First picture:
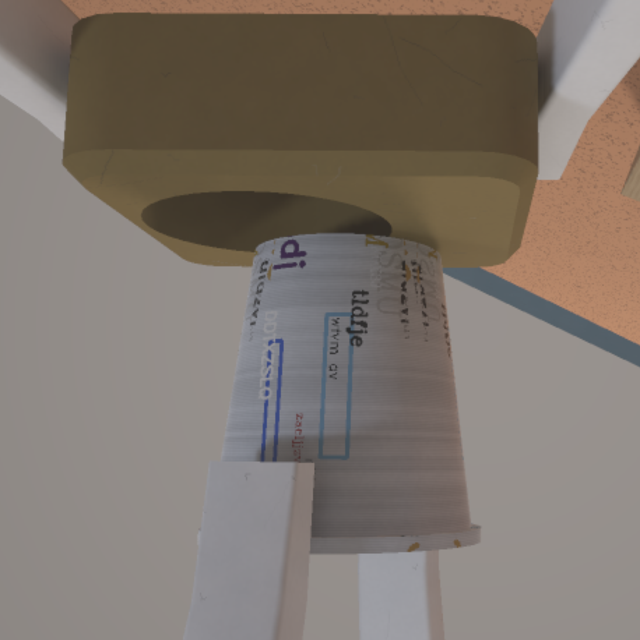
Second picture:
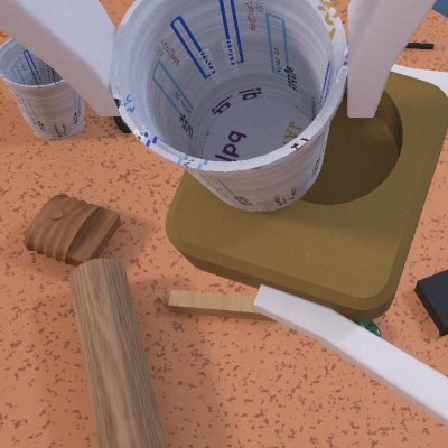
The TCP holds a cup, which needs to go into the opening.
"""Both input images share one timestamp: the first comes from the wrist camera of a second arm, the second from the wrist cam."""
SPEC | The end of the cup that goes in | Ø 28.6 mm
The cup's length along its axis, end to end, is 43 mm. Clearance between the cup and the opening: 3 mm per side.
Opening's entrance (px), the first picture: (270,226)
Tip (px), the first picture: (349,256)
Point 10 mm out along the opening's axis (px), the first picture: (267,295)
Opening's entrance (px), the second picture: (328,134)
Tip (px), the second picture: (261,152)
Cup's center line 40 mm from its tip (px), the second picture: (232,68)
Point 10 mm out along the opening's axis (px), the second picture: (326,116)
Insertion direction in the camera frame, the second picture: [0.01, 0.27, 0.96]
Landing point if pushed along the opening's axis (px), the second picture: (261,154)
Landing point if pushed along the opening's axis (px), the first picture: (349,248)
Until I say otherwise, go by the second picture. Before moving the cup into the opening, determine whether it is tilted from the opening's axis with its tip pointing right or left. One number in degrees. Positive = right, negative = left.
0
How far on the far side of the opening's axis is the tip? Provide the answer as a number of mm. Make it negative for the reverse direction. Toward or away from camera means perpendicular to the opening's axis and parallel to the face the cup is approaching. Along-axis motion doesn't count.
-1.5
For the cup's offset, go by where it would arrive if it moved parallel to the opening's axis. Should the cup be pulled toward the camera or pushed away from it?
pushed
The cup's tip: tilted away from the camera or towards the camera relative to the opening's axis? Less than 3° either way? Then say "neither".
neither
